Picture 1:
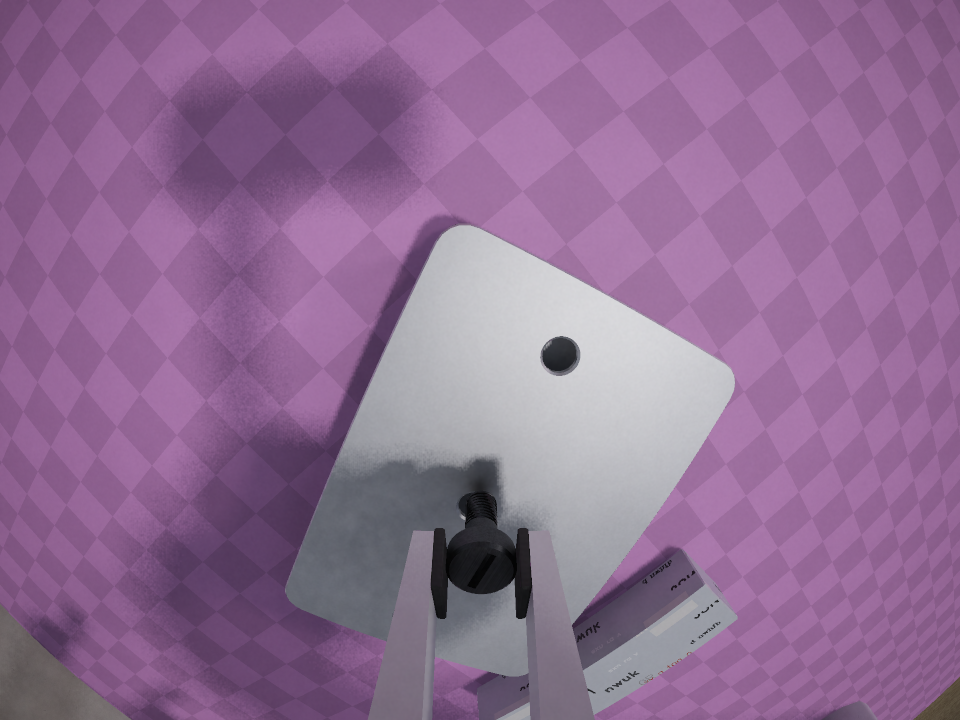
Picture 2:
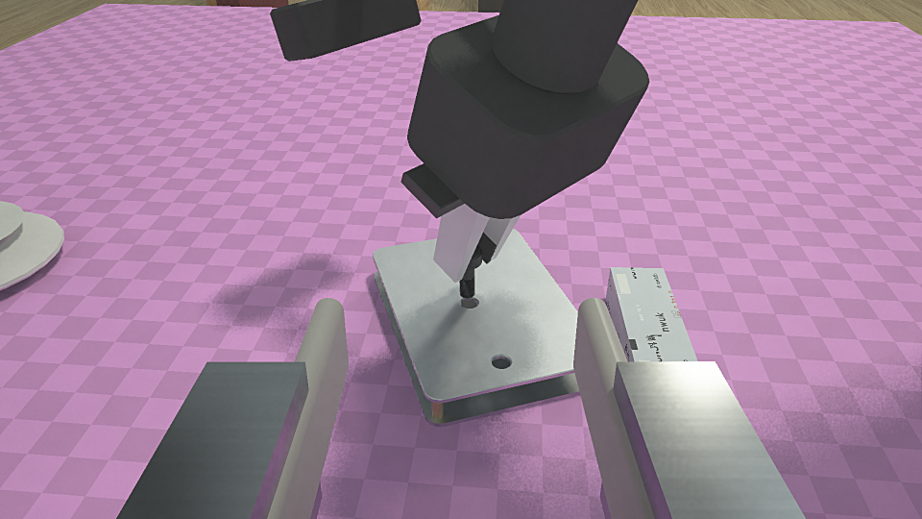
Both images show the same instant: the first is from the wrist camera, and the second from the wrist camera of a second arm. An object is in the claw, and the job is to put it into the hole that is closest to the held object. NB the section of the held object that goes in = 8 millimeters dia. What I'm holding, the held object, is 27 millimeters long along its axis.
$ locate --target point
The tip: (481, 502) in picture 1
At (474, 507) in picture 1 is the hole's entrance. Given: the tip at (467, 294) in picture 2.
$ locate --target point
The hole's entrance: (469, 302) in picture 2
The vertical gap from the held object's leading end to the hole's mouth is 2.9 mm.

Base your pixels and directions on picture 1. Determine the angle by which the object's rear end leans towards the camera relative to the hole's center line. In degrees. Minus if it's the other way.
-1
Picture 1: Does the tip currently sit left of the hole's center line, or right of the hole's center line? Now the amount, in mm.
right, 1.8 mm
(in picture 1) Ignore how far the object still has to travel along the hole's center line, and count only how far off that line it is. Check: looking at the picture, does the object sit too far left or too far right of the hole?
Too far right
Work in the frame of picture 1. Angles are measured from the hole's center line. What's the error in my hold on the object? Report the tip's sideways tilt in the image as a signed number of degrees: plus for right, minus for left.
3°
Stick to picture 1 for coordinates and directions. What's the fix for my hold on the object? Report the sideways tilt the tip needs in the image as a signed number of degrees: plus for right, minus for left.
-3°
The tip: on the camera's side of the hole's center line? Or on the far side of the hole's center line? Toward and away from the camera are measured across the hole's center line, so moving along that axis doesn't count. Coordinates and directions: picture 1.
camera's side
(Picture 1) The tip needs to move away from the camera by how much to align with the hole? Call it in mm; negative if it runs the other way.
3.1
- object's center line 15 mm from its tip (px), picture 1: (481, 537)
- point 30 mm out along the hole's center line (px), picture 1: (480, 580)
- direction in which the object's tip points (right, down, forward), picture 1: [0.00, -0.30, 0.96]
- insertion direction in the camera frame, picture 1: [-0.05, -0.28, 0.96]
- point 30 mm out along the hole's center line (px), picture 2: (470, 252)
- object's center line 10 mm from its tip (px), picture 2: (467, 278)
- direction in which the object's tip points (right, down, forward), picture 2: [0.02, 0.81, 0.59]
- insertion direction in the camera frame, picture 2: [0.00, 0.83, 0.55]
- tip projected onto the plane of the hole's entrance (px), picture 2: (467, 298)
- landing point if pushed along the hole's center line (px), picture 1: (480, 496)
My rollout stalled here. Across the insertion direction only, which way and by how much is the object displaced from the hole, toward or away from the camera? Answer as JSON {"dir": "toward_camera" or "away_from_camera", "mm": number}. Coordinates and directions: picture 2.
{"dir": "away_from_camera", "mm": 3.4}
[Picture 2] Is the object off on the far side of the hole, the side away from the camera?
Yes
